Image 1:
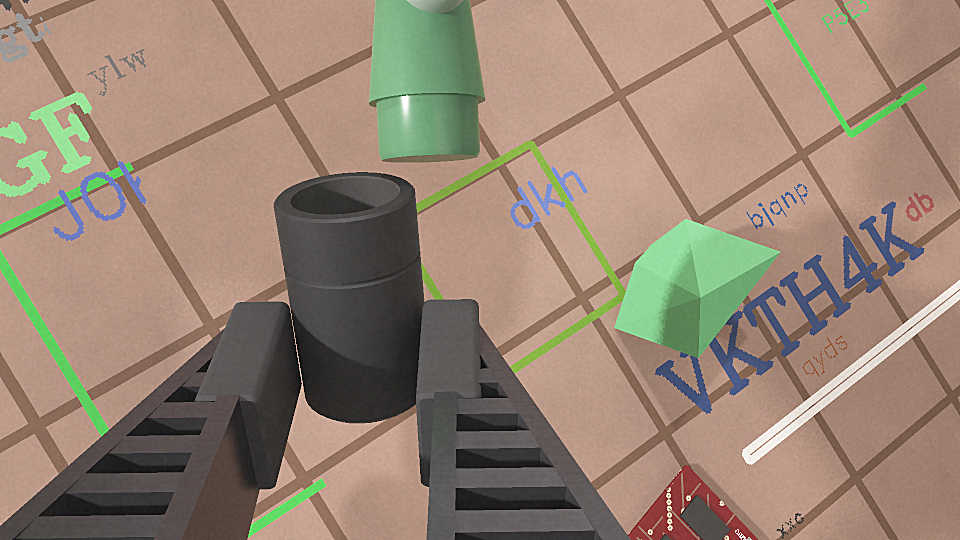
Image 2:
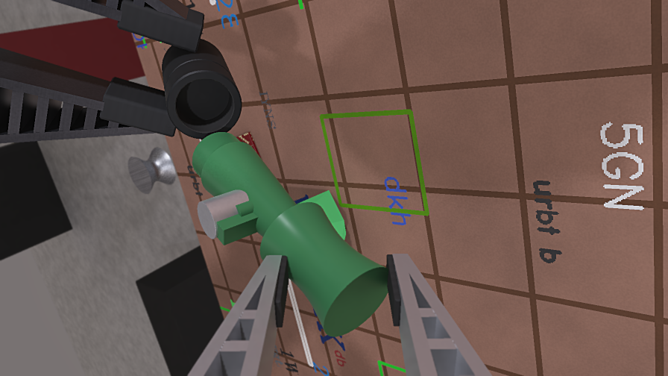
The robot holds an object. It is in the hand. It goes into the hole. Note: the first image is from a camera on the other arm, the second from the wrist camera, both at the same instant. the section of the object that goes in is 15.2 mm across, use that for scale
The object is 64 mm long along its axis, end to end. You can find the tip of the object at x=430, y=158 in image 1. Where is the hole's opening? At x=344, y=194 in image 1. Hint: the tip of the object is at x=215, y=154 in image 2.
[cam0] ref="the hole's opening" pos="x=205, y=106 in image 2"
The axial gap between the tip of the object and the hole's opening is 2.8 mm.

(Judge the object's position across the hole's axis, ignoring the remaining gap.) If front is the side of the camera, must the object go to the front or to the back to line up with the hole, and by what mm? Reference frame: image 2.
To the front, 13.7 mm.
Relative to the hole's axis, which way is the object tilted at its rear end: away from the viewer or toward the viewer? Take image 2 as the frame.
away
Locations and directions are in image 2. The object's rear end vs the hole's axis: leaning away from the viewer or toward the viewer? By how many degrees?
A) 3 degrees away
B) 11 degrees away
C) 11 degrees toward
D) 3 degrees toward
B
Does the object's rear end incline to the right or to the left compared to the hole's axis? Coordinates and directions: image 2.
right
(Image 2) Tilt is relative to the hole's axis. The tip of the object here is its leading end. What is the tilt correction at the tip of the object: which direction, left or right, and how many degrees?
Right, 19°
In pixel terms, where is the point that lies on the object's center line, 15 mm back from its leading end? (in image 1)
x=425, y=57
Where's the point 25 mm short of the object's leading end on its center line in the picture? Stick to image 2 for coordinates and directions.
x=261, y=201
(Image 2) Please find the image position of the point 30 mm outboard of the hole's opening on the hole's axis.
x=219, y=155
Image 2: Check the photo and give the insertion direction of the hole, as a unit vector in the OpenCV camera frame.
[-0.31, -0.50, 0.81]
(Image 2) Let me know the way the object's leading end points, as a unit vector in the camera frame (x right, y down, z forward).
[-0.61, -0.53, 0.58]
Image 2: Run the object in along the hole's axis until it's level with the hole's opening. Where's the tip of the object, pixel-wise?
x=214, y=149
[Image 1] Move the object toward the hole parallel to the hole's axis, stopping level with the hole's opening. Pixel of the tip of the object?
x=431, y=176
